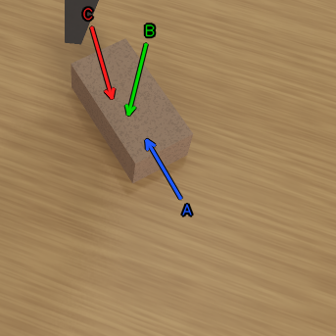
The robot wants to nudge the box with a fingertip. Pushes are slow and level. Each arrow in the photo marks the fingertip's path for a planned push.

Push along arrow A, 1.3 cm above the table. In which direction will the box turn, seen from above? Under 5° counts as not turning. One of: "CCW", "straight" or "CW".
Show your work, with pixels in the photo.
The push goes from (180, 198) to (146, 140).
In the photo, it goes mostly up.
The center of mass is at (129, 109).
The push's line passes through the center of mass.
Pushing up, through the center of mass, slides it with almost no turn.
Answer: straight
